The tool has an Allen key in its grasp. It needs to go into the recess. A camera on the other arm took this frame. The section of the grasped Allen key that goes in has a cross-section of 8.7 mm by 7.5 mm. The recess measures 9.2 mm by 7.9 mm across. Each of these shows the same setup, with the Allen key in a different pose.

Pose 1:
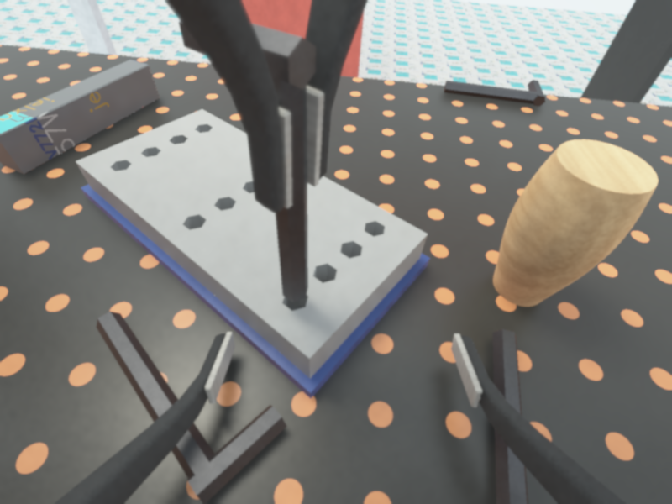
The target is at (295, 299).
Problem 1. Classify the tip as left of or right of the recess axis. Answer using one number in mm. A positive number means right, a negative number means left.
+0.2
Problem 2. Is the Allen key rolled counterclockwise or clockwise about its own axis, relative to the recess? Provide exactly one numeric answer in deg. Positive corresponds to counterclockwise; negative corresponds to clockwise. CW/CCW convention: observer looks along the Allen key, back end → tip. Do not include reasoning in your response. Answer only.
+4
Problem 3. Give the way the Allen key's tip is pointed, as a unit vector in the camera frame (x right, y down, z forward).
[-0.05, 0.70, 0.72]

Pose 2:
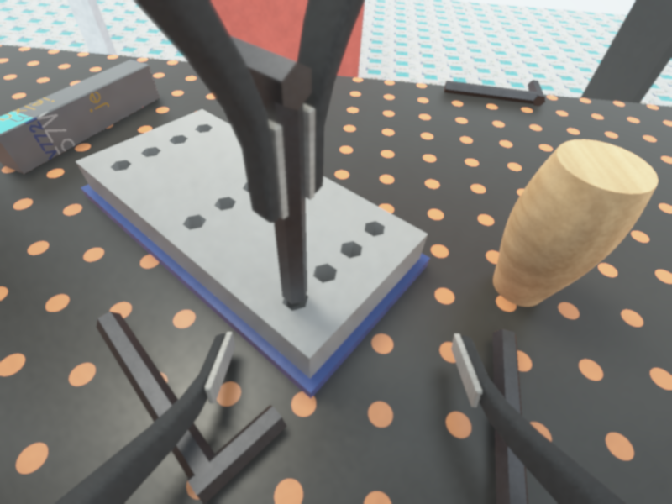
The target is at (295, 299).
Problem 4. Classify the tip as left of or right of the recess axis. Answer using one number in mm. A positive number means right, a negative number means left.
0.0
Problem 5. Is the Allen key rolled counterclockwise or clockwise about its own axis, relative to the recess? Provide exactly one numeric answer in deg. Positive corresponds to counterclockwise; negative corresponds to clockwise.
0
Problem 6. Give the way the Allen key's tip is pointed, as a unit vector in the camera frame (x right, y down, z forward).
[-0.04, 0.66, 0.75]

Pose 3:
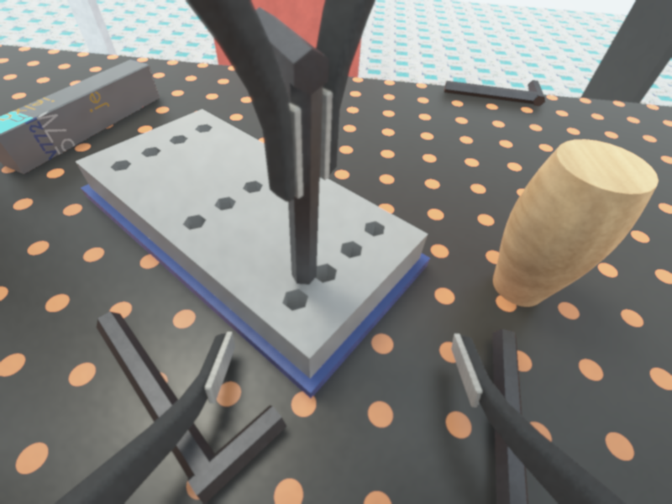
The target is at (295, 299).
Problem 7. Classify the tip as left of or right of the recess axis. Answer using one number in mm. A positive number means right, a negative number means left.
+3.3
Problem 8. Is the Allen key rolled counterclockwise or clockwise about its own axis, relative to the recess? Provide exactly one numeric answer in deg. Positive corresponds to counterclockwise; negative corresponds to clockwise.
-22
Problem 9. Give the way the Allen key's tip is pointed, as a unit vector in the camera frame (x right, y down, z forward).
[-0.06, 0.67, 0.74]
